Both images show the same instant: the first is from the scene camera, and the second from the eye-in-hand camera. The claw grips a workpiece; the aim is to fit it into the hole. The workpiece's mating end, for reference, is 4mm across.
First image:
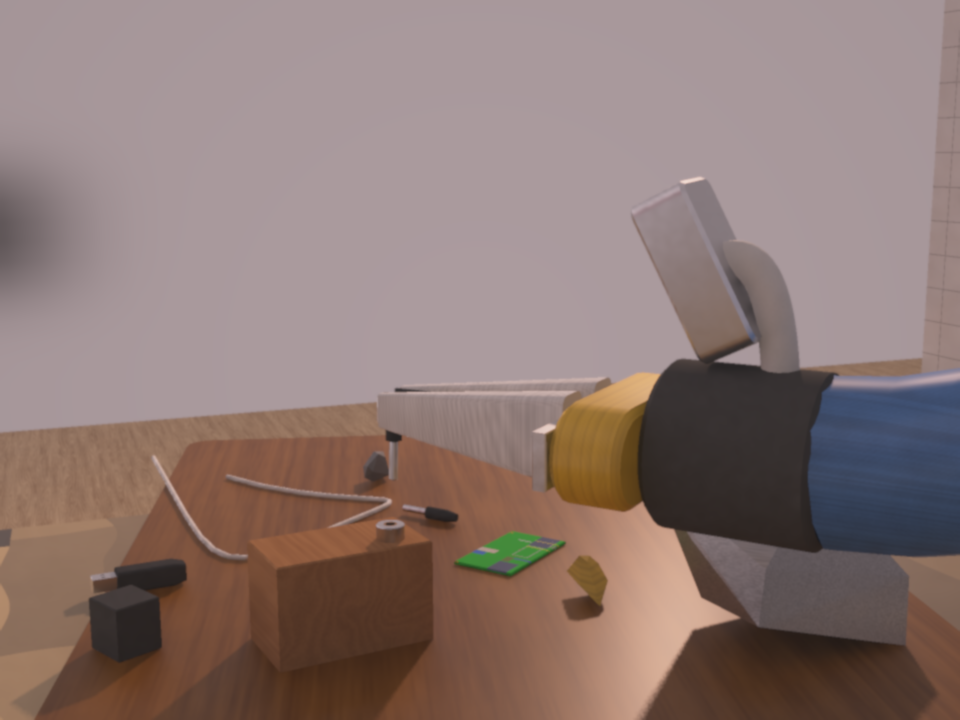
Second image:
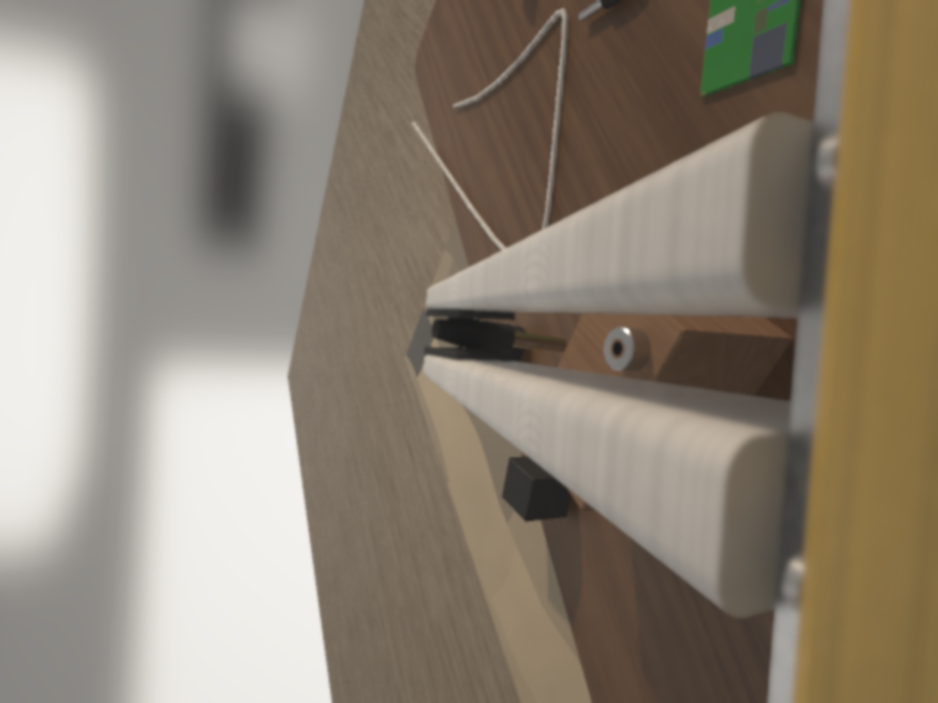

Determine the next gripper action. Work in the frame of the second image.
Swing the workpiece's rear end 4 deg toward the bottom of the picture, pivoting on its tip. Shift the workpiece 2.1 mm to the far side. Then push it straight in.
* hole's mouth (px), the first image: (390, 523)
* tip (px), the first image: (393, 479)
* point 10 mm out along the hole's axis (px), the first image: (389, 502)
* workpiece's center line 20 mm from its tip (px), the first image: (393, 435)
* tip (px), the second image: (564, 345)
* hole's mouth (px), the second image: (617, 348)
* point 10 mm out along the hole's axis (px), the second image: (590, 347)
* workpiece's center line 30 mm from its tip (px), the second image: (467, 332)
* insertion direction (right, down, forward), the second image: [0.89, 0.04, 0.45]
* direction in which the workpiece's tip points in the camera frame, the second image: [0.89, 0.10, 0.44]
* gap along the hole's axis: 20.9 mm
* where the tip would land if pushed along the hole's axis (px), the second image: (622, 348)
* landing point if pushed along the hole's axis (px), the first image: (394, 524)
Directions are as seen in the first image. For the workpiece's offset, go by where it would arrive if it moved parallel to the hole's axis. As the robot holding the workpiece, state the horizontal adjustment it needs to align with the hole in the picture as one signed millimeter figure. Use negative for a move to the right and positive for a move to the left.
+1.8 mm
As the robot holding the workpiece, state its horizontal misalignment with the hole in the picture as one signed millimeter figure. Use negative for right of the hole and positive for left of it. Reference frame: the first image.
-1.8 mm
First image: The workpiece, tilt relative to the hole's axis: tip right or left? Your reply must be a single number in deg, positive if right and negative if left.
-2
